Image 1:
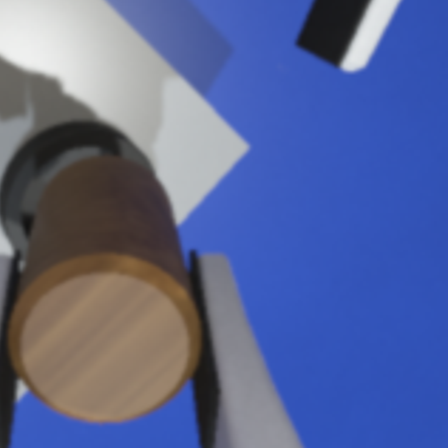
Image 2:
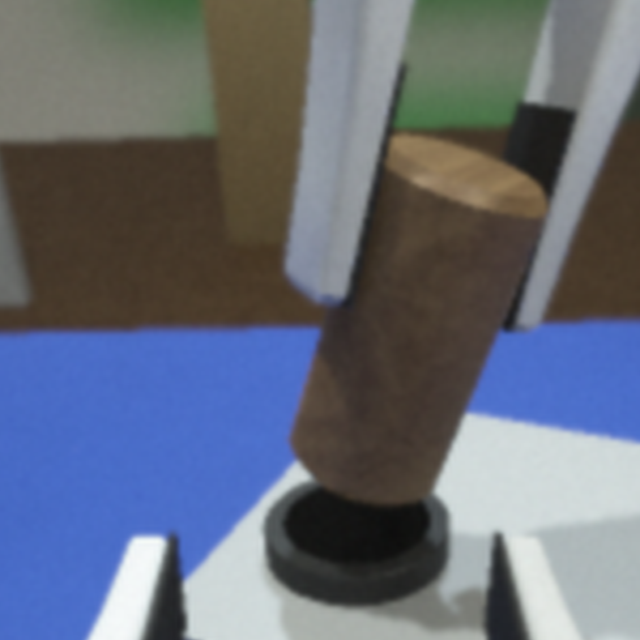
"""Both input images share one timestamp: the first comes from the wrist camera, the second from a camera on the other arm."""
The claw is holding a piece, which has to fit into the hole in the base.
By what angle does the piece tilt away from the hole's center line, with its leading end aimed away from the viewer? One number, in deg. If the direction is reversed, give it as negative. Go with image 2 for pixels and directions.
-1
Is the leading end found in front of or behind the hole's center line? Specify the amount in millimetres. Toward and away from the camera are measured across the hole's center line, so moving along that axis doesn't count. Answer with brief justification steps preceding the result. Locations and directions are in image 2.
Image 2: leading end at [360, 466], hole at [356, 519]
Image 1: leading end at [104, 218], hole at [84, 209]
Let g be the gap along the axis, d the offset away from image 2's camera, and s the offset to the right in image 2
s ≈ 1.0 mm
In image 2 it looks 8.2 mm out along the axis: 0.82 g + 0.57 d = 8.2
In image 1 it looks 2.0 mm across the axis (right is positive): -0.78 d - 0.63 s = 2.0
Solving: g = 12.3 mm, d = -3.4 mm
So: 3.4 mm in front
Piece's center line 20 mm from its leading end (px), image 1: [104, 263]
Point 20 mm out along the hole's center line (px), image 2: [352, 413]
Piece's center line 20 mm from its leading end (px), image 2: [401, 351]
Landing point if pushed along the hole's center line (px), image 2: [362, 530]
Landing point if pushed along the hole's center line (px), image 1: [84, 192]
